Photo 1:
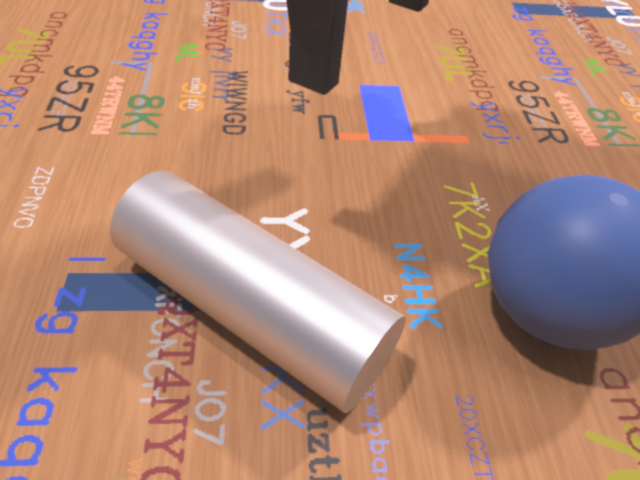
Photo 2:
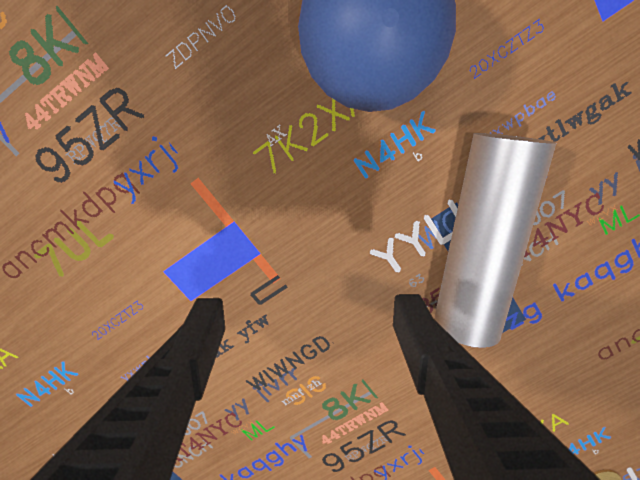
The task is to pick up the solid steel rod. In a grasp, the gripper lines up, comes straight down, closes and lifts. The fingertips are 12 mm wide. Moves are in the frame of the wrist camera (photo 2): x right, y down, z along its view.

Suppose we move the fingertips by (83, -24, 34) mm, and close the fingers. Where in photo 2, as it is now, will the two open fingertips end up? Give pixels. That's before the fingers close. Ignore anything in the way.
(423, 248) and (558, 246)

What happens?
It slips out of the fingers as they lift.

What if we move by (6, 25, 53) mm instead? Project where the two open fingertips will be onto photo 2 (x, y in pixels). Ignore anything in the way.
(260, 344) and (385, 341)

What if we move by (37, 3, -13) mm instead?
(325, 331) and (508, 327)

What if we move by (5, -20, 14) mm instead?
(245, 258) and (399, 256)

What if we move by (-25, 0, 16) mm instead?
(173, 307) and (326, 304)

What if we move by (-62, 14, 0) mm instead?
(56, 351) and (226, 348)

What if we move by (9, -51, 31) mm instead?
(260, 187) and (400, 186)
